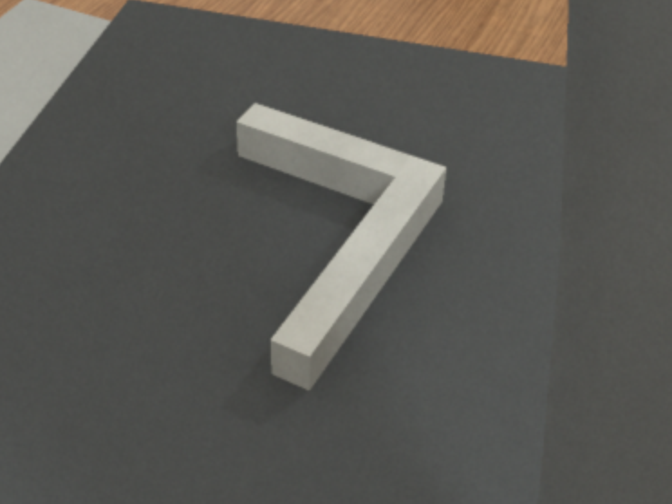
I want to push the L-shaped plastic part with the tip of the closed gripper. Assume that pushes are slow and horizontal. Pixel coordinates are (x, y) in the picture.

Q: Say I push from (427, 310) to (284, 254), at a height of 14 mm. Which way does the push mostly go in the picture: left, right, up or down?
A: left

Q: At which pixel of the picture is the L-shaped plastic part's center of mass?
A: (346, 218)

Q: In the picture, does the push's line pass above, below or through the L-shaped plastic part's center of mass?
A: Below it

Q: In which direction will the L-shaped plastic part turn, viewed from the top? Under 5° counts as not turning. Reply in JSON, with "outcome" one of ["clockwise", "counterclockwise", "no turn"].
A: {"outcome": "clockwise"}
